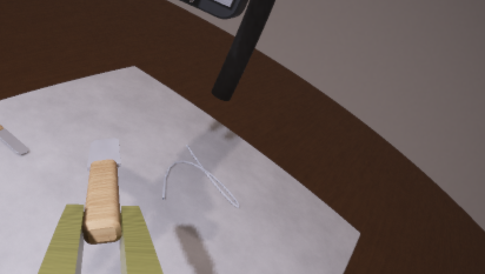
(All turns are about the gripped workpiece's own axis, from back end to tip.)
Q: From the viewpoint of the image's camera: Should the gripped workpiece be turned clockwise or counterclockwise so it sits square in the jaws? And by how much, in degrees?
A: Clockwise, 9 deg

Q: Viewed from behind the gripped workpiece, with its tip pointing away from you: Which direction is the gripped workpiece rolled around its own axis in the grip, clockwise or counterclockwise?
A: Counterclockwise
